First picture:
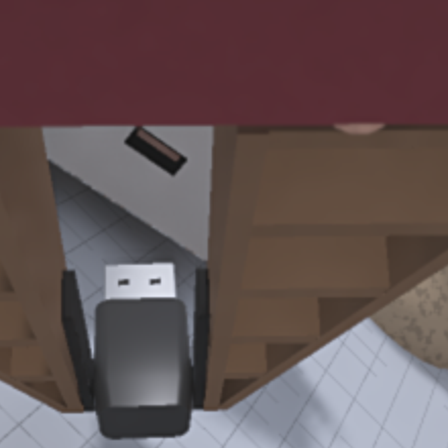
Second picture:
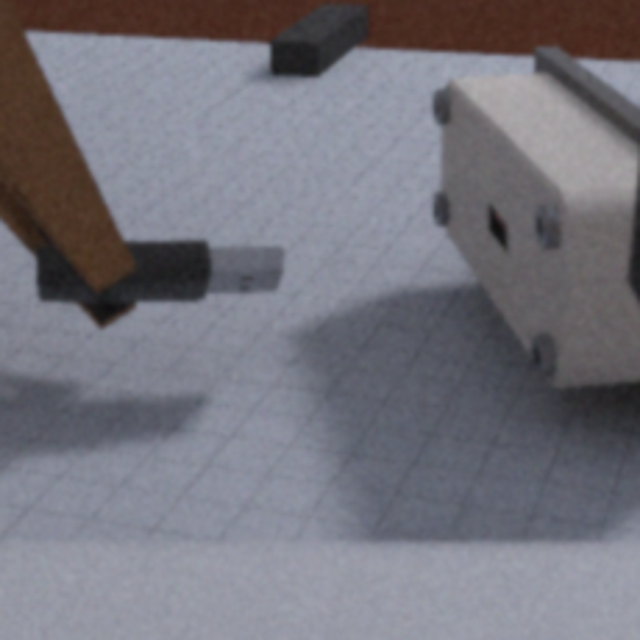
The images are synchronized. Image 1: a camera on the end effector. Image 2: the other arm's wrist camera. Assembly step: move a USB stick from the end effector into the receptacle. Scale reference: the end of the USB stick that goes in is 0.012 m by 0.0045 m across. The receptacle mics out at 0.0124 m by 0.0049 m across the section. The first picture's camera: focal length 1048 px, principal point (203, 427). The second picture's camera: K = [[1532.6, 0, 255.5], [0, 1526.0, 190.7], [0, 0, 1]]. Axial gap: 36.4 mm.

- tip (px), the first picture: (139, 274)
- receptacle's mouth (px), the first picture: (156, 150)
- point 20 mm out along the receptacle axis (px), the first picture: (156, 205)
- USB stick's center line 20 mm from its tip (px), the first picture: (141, 343)
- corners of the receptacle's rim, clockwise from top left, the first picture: (137, 123), (188, 159), (173, 177), (122, 142)
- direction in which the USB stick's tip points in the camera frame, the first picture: [-0.06, -0.65, 0.75]
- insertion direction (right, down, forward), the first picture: [-0.03, -0.69, 0.73]
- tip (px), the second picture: (279, 269)
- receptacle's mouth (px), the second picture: (497, 227)
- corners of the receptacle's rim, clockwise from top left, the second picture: (488, 201), (507, 225), (507, 253), (487, 228)
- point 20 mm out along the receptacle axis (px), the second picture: (378, 235)
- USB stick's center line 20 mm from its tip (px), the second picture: (157, 271)
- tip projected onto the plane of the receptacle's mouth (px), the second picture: (497, 254)
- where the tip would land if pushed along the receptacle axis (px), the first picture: (141, 168)

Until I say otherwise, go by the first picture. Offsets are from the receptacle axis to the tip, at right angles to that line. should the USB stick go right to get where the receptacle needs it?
yes

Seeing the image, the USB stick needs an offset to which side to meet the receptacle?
The right

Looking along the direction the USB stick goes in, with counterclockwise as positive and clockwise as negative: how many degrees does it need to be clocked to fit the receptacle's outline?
-38°

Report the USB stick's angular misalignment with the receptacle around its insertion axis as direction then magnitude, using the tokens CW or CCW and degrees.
CCW 38

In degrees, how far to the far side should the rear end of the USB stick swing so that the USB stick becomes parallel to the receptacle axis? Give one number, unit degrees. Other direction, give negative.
3

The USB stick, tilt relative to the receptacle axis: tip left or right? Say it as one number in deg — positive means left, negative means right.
2

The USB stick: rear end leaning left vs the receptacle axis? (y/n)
no

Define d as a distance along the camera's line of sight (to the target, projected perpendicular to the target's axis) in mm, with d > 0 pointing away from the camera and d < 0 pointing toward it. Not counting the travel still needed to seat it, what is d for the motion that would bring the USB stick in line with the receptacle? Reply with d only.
-3.9

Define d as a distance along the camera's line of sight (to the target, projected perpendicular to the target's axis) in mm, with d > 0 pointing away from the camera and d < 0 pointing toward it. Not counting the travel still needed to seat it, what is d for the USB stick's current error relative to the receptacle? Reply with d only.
3.9

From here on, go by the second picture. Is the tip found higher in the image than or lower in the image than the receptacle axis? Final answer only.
lower

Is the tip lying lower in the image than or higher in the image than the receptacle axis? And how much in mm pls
4.5 mm lower
